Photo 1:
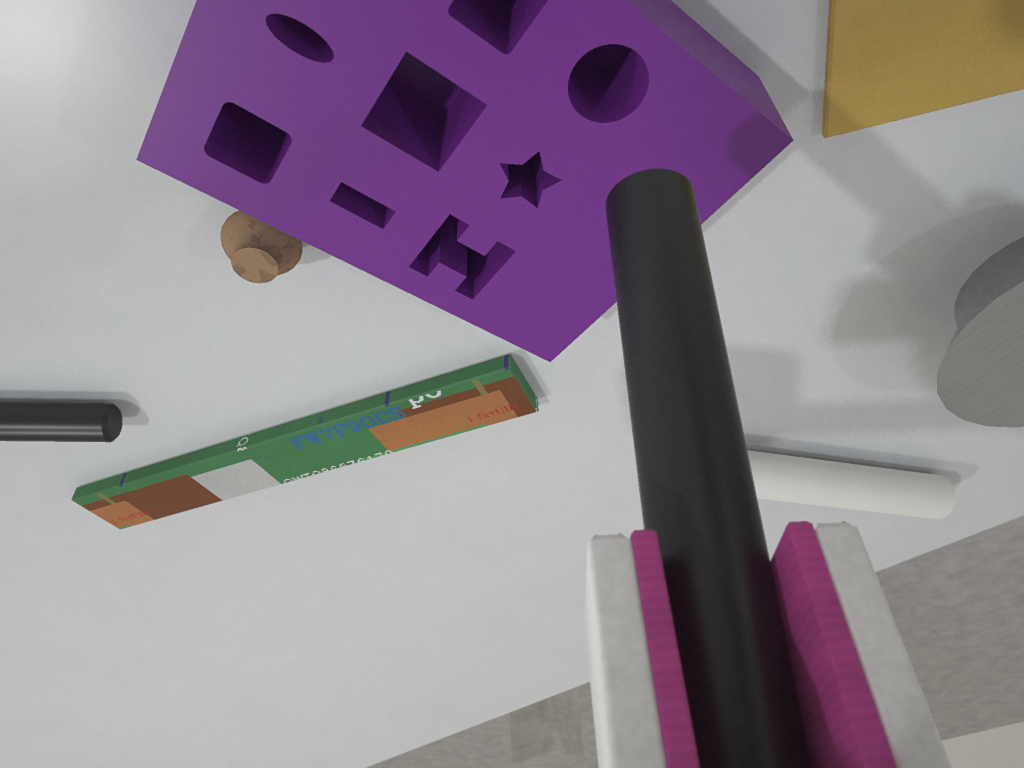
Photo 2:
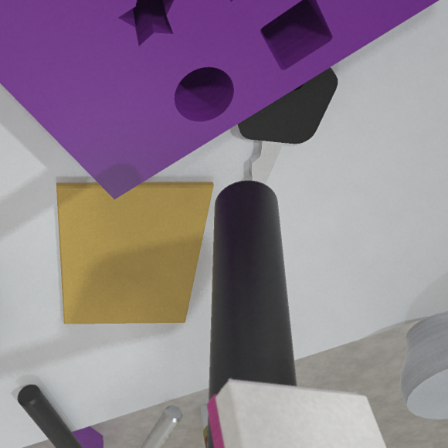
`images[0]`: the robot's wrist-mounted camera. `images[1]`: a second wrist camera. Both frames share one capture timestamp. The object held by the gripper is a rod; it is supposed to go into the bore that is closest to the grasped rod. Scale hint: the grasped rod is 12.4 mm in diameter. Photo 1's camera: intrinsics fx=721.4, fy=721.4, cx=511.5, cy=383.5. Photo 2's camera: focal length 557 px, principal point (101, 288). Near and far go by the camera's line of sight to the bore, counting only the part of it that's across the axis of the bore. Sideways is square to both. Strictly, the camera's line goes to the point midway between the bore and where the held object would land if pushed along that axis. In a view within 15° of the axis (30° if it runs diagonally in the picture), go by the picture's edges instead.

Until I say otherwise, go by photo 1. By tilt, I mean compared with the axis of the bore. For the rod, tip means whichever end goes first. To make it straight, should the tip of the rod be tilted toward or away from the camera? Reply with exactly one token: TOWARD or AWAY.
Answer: AWAY

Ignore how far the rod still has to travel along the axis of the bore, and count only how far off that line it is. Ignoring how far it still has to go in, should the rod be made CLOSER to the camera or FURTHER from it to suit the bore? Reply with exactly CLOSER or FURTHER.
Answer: FURTHER

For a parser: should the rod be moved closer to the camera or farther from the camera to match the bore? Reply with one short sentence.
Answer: It should be moved farther from the camera.

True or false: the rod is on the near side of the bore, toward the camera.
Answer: True

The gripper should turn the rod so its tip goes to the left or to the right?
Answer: So the tip goes to the left.

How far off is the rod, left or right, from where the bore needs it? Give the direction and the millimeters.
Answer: 1.8 mm right

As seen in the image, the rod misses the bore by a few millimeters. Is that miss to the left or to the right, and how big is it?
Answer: To the right, 1.8 mm
